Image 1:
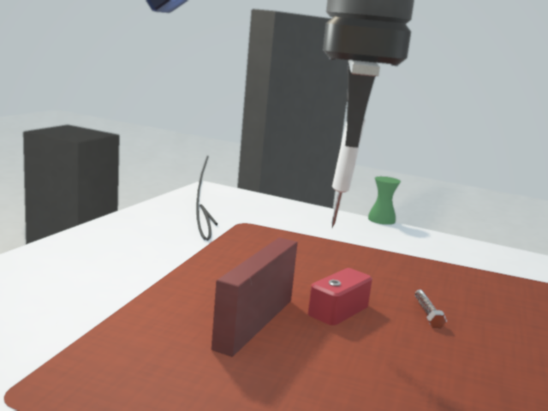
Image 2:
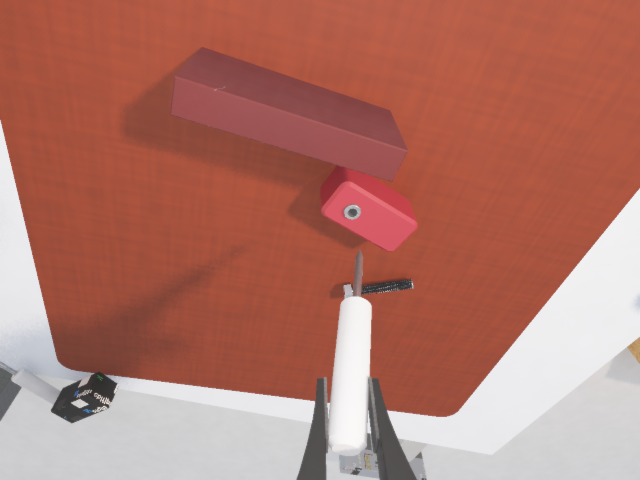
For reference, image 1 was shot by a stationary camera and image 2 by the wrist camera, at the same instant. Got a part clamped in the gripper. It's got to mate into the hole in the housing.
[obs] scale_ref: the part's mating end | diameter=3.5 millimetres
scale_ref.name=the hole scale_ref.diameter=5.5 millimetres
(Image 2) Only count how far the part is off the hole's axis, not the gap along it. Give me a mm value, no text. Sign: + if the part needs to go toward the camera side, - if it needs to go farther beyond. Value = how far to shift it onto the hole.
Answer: -7.3

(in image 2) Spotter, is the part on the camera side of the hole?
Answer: Yes

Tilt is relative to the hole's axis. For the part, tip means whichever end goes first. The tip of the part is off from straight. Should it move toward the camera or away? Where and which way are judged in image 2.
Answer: away

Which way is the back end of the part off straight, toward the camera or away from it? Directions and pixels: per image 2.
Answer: Away from the camera, by 3.0°.
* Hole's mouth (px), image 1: (334, 282)
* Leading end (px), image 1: (332, 228)
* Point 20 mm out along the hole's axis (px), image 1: (338, 257)
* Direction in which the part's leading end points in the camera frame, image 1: [-0.16, 0.89, 0.42]
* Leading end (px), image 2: (359, 249)
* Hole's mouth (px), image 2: (352, 212)
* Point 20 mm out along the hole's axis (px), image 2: (355, 234)
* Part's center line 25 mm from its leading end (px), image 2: (357, 290)
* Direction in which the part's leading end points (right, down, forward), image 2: [0.14, -0.66, 0.74]
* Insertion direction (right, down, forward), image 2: [0.00, -0.60, 0.80]
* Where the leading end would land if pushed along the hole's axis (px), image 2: (352, 201)
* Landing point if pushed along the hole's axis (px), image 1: (325, 281)

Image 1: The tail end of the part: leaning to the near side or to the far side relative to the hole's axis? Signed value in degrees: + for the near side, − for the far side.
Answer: +7.7

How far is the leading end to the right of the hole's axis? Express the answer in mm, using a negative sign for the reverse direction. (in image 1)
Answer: -7.3

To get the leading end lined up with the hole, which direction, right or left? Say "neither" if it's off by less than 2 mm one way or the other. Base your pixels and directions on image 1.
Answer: Right
